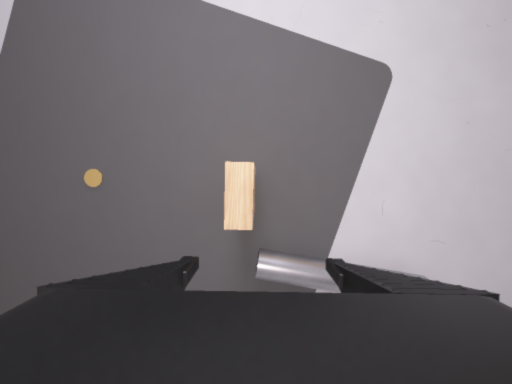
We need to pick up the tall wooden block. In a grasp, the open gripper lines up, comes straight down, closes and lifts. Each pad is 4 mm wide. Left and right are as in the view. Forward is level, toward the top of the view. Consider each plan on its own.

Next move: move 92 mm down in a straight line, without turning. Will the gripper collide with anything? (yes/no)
no

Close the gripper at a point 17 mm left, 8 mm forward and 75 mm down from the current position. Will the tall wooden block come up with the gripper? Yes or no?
Yes

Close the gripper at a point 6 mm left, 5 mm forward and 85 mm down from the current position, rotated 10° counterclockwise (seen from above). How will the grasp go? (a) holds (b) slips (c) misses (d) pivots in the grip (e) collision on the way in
a

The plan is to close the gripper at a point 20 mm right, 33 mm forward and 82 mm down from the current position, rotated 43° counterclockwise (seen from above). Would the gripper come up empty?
Yes

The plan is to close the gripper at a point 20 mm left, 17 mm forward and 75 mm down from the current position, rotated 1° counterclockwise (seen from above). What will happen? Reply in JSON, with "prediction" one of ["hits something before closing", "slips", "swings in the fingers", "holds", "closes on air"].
{"prediction": "holds"}

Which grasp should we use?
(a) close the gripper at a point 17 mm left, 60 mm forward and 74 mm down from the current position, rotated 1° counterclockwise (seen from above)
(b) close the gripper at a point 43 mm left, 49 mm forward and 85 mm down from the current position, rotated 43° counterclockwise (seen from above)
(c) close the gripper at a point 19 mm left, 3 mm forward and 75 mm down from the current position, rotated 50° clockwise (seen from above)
(a)

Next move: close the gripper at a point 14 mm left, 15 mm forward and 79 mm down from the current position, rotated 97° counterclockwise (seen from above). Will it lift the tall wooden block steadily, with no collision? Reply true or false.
false

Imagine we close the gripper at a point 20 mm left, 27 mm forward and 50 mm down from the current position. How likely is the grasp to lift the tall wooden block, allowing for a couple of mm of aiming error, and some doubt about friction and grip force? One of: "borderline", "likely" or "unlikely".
borderline
